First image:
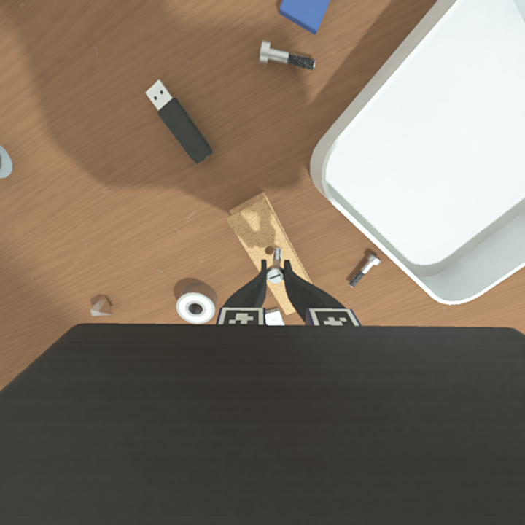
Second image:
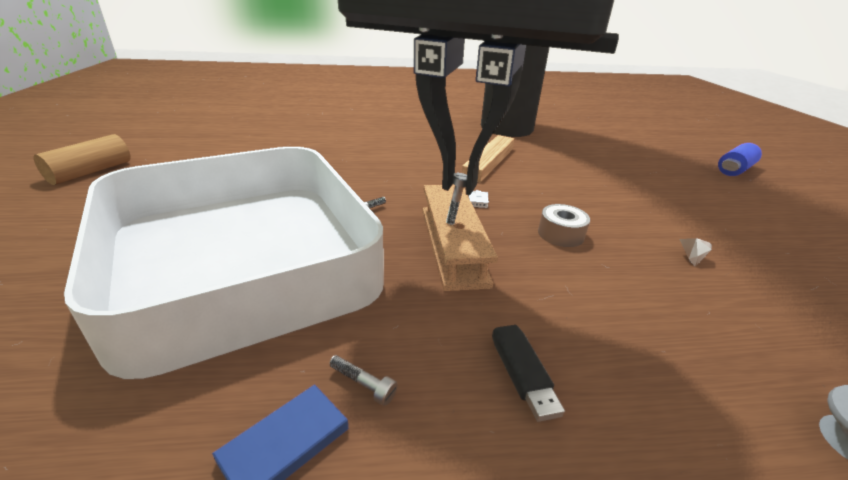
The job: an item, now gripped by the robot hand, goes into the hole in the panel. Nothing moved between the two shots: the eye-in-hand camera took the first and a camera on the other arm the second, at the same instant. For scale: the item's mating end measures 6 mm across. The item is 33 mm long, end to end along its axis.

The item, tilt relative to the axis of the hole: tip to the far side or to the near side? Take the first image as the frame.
near side
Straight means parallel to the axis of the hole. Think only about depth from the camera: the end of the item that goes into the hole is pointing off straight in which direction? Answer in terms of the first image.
Toward the camera
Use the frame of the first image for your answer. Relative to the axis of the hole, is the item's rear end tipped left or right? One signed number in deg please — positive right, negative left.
-7
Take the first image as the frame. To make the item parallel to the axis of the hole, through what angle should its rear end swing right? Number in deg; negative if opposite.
+7
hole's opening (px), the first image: [269, 250]
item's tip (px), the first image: [278, 250]
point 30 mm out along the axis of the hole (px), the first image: [270, 270]
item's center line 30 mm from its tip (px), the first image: [275, 274]
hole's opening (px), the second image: [459, 225]
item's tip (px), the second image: [450, 222]
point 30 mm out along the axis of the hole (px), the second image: [464, 183]
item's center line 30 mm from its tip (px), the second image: [460, 180]
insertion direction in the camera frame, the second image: [-0.05, 0.84, 0.54]
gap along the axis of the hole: 1 mm
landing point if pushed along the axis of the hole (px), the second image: [450, 223]
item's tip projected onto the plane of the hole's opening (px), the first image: [278, 250]
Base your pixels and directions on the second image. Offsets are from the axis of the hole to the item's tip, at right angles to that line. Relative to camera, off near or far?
Far
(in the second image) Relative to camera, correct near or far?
Near
